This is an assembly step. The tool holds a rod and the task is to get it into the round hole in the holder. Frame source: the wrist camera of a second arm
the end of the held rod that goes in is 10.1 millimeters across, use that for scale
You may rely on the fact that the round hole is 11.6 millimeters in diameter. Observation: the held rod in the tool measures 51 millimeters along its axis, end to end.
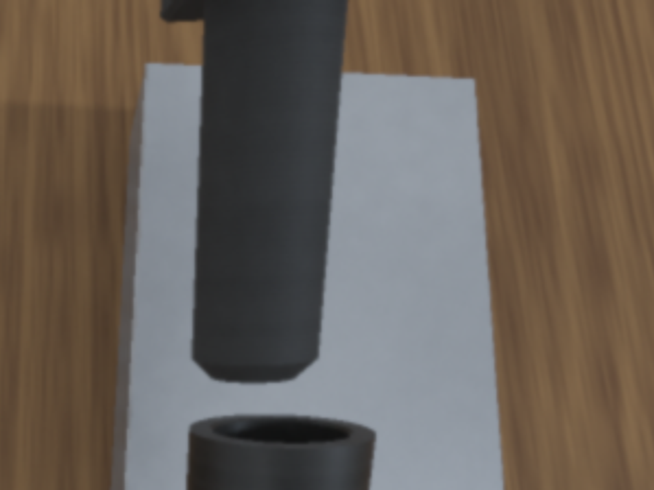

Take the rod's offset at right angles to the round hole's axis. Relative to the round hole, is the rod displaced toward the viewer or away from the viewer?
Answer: Toward the viewer
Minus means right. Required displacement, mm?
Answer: -3 mm
